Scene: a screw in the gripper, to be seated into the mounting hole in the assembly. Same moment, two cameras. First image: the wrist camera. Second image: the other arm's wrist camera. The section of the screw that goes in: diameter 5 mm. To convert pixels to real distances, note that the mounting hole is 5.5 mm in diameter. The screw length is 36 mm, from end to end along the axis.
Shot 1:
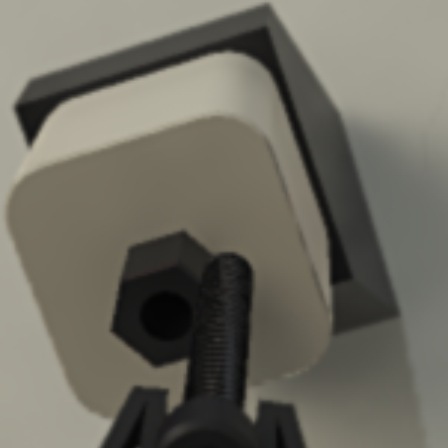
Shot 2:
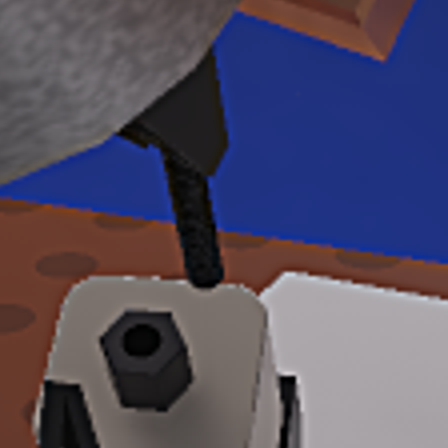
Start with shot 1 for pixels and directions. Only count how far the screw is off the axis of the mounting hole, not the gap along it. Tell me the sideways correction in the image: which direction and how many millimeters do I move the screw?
Left, 5.3 mm
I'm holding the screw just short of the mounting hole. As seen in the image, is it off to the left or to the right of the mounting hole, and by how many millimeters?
To the right, 5.3 mm
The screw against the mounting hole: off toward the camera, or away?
toward the camera
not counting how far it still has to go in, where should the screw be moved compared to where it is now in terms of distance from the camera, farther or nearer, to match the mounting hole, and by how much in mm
farther, 8.9 mm
